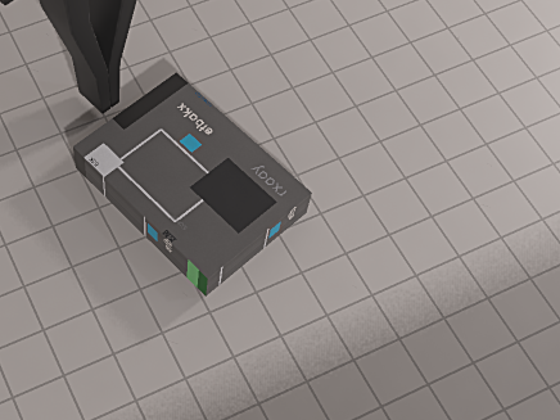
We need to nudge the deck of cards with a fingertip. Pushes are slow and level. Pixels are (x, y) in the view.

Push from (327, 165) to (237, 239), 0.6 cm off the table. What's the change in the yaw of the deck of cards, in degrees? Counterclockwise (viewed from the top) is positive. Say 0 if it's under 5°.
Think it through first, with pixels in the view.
In the view, it goes mostly left.
The center of mass is at (190, 179).
The push's line passes below the center of mass.
Pushing left, below the center of mass, turns it clockwise.
Answer: -34
